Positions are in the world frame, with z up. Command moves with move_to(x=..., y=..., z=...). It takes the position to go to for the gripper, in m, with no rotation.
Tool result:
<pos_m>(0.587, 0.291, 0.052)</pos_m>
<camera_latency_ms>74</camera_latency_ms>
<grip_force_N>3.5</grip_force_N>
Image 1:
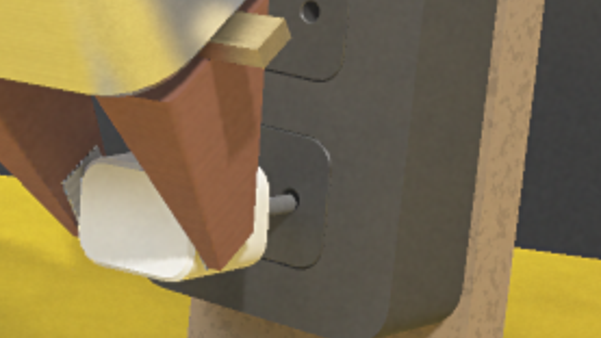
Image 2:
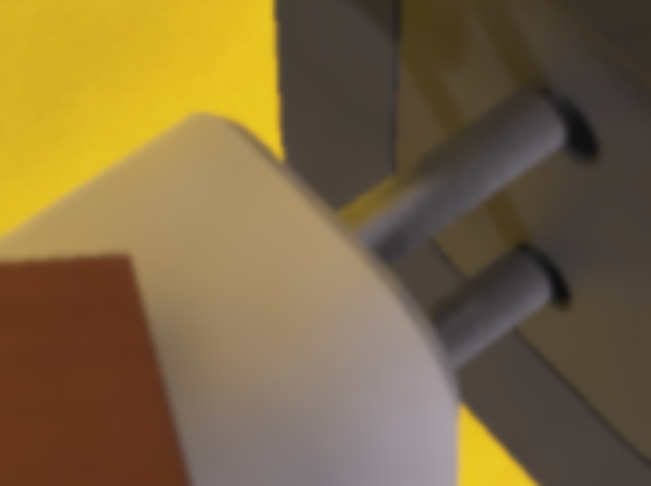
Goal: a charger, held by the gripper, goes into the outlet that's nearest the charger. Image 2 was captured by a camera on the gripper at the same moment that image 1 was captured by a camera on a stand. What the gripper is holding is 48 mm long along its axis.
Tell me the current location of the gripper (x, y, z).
(0.587, 0.291, 0.052)
